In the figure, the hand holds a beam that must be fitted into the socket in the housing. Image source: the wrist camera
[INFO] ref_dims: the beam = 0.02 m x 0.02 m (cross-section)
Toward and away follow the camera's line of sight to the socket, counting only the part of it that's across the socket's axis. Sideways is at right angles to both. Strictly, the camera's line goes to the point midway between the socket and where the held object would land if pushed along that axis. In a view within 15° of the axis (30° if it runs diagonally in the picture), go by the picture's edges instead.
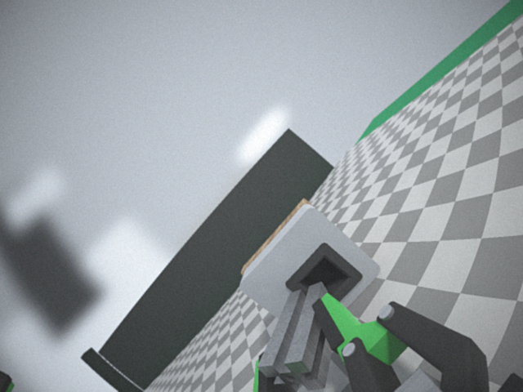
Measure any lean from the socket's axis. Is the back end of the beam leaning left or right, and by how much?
Left, 19°

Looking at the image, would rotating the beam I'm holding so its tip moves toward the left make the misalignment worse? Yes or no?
No

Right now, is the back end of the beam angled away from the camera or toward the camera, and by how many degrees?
Away from the camera, 4 degrees

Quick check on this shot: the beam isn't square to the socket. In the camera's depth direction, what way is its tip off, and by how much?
Toward the camera, 4°

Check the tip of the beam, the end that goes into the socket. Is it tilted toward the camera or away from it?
Toward the camera

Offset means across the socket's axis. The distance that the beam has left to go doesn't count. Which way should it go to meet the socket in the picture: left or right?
Right

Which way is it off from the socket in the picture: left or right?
Left

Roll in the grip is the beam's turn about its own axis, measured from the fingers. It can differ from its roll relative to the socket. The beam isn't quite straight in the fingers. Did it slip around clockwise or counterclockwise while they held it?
It slipped around clockwise, 19 degrees.

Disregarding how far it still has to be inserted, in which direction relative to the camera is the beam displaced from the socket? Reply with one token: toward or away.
away

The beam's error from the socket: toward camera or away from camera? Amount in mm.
Away from camera, 4 mm.

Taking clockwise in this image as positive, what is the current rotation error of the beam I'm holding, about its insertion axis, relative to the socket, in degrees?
+18°
